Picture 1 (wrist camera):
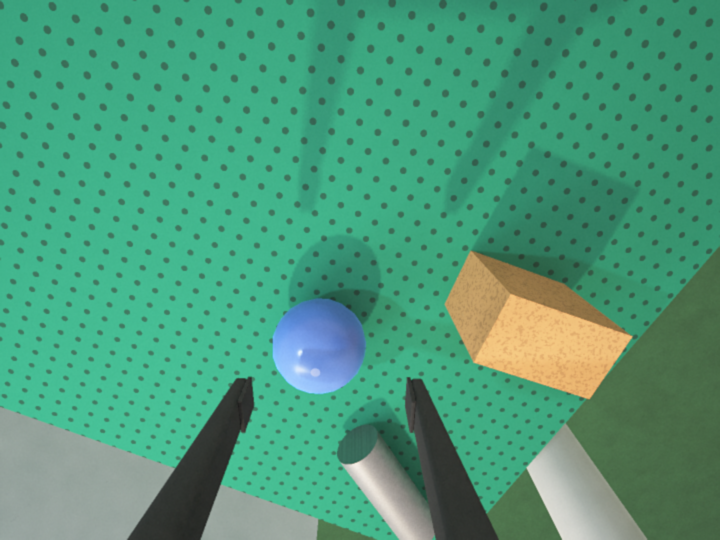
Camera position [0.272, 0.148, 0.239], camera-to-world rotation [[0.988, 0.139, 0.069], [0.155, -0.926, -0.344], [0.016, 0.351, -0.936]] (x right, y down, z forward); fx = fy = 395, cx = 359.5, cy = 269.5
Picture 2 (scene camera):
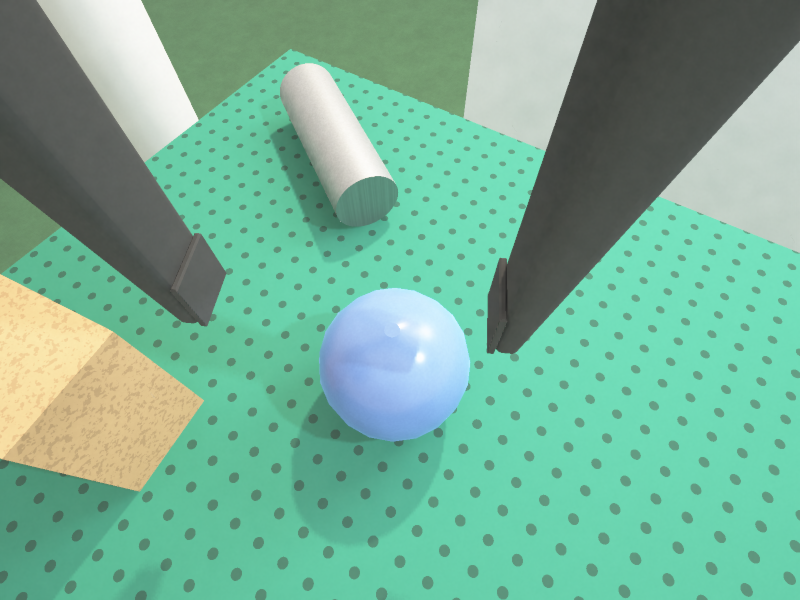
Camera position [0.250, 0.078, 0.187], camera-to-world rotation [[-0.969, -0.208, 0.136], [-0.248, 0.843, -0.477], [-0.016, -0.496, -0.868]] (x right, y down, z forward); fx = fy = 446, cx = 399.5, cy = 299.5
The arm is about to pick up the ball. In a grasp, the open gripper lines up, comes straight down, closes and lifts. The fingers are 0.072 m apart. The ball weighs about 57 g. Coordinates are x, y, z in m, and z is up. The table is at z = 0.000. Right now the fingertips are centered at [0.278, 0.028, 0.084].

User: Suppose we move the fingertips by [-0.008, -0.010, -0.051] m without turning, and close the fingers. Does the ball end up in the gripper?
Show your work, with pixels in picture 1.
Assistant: Open fingertips: [259, 348] and [378, 349]
Their height above the table: 0.032 m
Way in: clear.
The fingers overlap it by 0.024 m from their tips.
Width at the pads: 0.055 m
Once gripped, the pads press on it about 10° from head-on.
Weight: about 57 g
Center of mass: [319, 344], 0.000 m horizontally from the middle of where it's gripped
The pads can hold that.
Answer: Yes

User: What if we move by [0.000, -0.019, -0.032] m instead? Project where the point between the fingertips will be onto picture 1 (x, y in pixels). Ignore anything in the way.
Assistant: [328, 382]

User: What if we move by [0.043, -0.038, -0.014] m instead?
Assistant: [401, 440]

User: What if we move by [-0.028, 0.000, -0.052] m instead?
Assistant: [288, 329]

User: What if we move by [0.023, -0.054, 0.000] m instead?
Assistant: [360, 480]

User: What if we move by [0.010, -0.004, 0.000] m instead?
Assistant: [348, 399]

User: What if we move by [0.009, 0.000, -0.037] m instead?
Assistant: [349, 351]

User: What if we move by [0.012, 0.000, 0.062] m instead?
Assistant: [356, 514]

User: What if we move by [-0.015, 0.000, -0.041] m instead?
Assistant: [307, 341]
